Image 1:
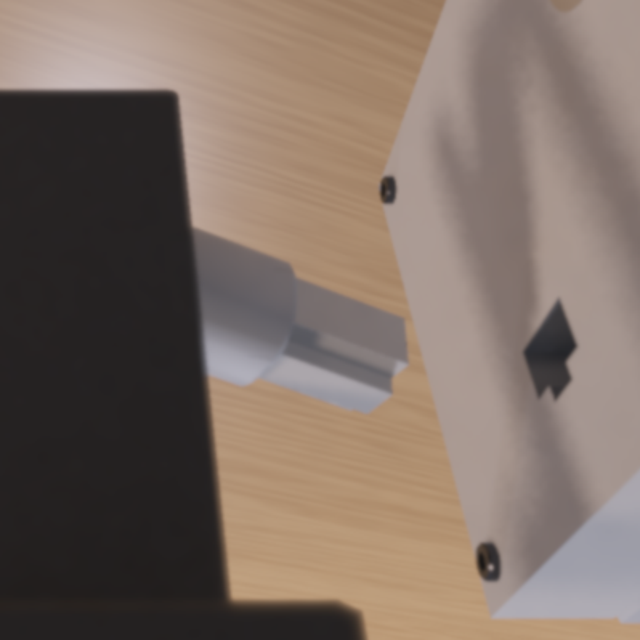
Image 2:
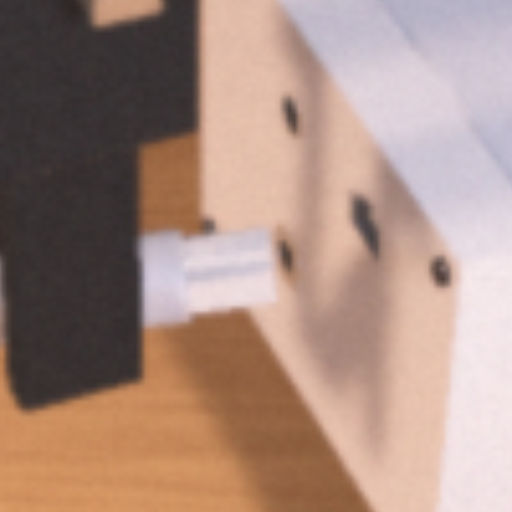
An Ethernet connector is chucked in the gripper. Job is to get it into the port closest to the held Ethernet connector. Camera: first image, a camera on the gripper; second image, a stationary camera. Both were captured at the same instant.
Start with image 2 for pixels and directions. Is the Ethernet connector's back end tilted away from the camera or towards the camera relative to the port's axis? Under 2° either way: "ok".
away
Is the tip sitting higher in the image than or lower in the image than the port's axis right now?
lower
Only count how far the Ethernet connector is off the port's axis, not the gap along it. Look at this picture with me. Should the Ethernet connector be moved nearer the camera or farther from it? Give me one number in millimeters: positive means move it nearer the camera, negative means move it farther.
-3 mm
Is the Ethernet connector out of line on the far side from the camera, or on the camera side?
On the camera side, 3 mm.
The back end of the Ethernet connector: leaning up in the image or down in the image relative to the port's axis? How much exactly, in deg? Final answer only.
up, 7°
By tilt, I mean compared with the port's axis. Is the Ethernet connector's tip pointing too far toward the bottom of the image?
Yes
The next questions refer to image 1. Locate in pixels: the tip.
(378, 365)
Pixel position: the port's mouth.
(548, 349)
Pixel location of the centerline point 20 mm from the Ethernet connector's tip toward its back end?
(228, 310)
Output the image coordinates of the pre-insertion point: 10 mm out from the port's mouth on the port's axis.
(462, 349)
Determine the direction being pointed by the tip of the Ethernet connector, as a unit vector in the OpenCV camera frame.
[0.92, 0.34, 0.18]
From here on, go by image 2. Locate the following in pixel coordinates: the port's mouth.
(364, 225)
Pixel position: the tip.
(272, 264)
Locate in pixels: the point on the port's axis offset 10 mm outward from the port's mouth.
(312, 239)
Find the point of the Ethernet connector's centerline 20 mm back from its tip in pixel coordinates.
(156, 279)
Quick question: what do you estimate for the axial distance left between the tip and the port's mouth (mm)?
19 mm
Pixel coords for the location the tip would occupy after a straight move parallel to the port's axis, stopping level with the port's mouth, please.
(372, 236)
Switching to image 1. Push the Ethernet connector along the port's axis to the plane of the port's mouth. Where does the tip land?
(538, 365)
